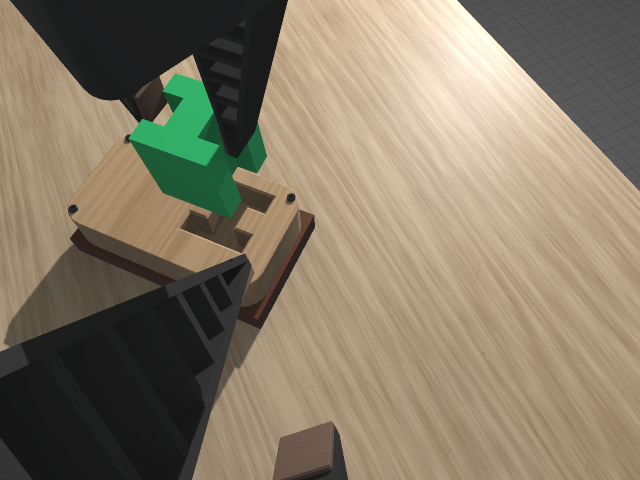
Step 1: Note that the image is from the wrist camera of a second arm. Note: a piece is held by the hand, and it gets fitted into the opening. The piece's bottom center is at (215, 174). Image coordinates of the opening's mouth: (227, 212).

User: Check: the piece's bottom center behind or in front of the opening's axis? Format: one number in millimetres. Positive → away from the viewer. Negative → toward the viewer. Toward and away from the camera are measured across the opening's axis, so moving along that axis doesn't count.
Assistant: -2.2

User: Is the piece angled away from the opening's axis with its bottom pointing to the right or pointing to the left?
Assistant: right

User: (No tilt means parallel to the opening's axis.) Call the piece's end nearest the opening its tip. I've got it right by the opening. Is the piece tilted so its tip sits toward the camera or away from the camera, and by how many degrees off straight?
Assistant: Tip away from the camera, 2°

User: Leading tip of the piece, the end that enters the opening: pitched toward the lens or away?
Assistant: Away

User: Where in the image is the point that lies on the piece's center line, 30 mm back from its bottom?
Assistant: (194, 127)

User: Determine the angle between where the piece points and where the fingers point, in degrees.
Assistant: 4 deg

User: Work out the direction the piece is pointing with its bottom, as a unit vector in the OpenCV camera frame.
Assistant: [0.07, 0.45, 0.89]

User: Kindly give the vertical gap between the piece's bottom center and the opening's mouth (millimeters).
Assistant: 31.2 mm

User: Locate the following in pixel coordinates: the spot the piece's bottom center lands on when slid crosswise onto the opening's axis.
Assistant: (213, 170)

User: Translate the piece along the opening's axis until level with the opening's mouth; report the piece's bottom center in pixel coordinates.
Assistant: (228, 215)

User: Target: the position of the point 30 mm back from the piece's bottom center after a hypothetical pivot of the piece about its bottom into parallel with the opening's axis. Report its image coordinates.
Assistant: (199, 124)
